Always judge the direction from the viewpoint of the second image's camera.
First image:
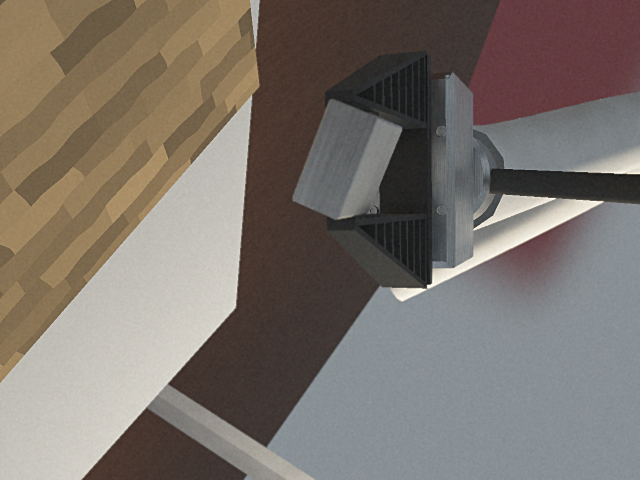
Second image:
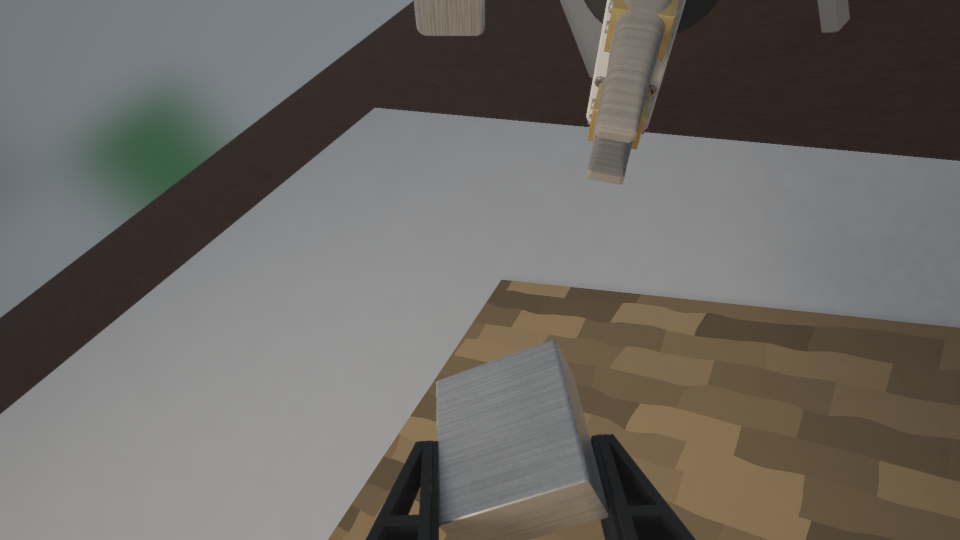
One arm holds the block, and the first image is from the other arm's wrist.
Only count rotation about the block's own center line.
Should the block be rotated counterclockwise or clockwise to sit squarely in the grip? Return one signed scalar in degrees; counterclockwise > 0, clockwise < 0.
-24
